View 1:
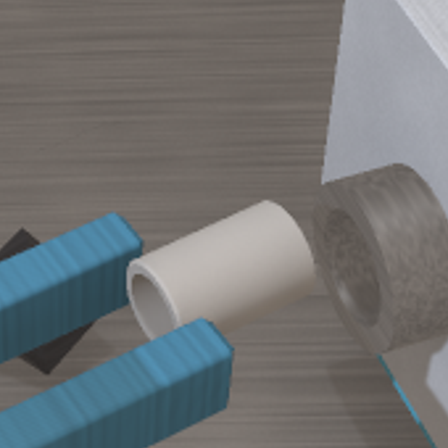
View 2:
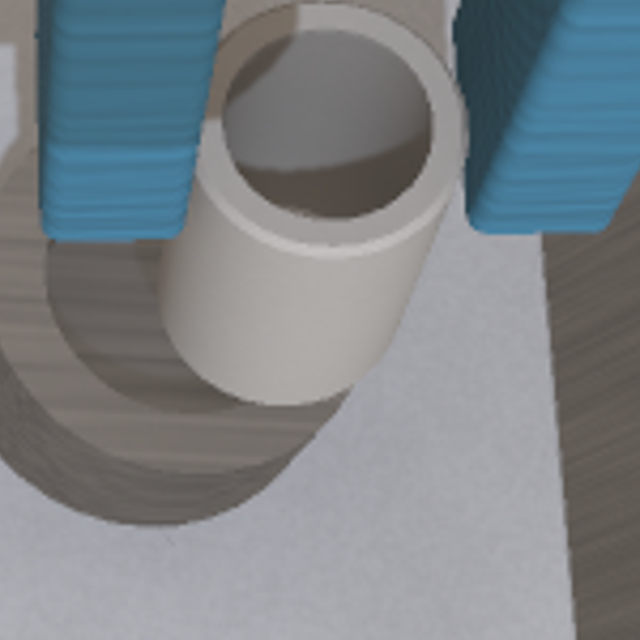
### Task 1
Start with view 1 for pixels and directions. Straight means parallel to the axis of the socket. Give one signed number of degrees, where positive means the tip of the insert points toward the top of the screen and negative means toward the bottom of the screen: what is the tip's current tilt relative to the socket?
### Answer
9
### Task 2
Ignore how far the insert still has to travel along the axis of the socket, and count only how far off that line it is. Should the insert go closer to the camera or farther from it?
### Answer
Farther
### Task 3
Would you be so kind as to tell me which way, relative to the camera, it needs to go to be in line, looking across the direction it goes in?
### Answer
Away from the camera
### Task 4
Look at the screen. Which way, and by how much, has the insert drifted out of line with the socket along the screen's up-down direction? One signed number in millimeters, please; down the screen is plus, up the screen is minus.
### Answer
-6 mm
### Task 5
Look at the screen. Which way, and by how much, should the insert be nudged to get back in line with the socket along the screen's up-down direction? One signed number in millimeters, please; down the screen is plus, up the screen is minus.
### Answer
+6 mm
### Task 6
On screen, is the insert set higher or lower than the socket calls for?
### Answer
higher
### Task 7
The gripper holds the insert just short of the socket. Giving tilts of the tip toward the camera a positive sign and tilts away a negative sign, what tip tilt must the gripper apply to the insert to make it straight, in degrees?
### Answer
+7°
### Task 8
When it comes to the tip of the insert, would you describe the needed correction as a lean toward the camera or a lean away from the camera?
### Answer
Toward
